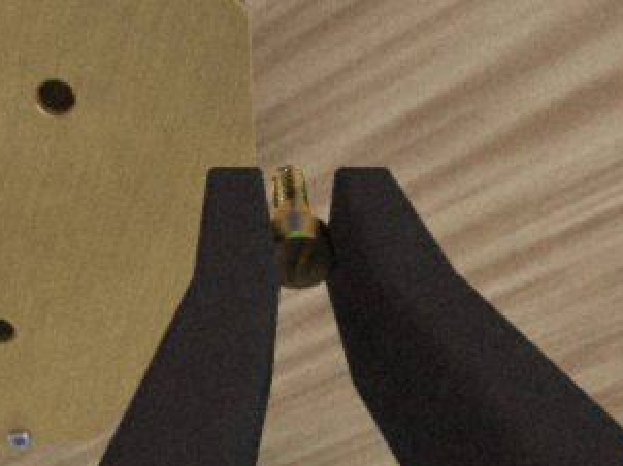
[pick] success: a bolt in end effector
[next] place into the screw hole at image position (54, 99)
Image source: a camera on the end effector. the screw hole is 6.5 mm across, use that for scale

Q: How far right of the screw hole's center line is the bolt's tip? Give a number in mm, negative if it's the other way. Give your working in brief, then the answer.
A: Leading end at [287, 178], screw hole at [54, 99]
Gap along the axis ≈ 17.0 mm
Pushed straight in, it lands at [275, 131]
Its miss has a component of 222.6 px right
Scale that way ≈ 5.81 px/mm
Offset = 222.6 / 5.81 = 38.3 mm
Answer: 38.3
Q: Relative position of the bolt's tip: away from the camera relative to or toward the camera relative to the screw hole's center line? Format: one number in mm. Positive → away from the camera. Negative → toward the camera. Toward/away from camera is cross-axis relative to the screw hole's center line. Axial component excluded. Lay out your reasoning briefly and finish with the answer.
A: Leading end at [287, 178], screw hole at [54, 99]
Gap along the axis ≈ 17.0 mm
Pushed straight in, it lands at [275, 131]
Its miss has a component of 18.6 px away from the camera
Scale that way ≈ 5.34 px/mm
Offset = 18.6 / 5.34 = 3.5 mm
Answer: 3.5
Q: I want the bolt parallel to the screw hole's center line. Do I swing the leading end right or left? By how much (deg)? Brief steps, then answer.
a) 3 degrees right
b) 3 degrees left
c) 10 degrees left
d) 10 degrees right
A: Leading end at [287, 178]
20 mm back along its center line: [298, 255]
If it were straight, that would be at [306, 252]
The difference has a component of 7.6 px left
At about 7.62 px/mm, that's 7.6 / 7.62 = 1.0 mm
Its tail end leans asin(1.0 / 20) = 3° that way, so its leading end points right
Answer: b
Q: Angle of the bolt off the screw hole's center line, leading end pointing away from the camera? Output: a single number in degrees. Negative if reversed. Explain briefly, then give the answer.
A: Leading end at [287, 178]
20 mm back along its center line: [298, 255]
If it were straight, that would be at [306, 252]
The difference has a component of 3.4 px away from the camera
At about 6.41 px/mm, that's 3.4 / 6.41 = 0.5 mm
Its tail end leans asin(0.5 / 20) = 1° that way, so its leading end points toward the camera
Answer: -1
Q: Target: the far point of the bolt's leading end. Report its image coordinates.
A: [285, 191]
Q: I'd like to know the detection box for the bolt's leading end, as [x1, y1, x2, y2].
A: [272, 164, 303, 191]
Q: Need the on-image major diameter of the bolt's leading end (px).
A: 32
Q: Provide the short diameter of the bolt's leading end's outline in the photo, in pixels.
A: 27
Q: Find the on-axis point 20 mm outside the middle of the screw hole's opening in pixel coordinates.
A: [33, 151]
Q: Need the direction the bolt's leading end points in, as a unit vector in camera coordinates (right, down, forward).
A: [0.05, -0.53, 0.85]
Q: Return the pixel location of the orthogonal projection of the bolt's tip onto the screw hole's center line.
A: [37, 142]
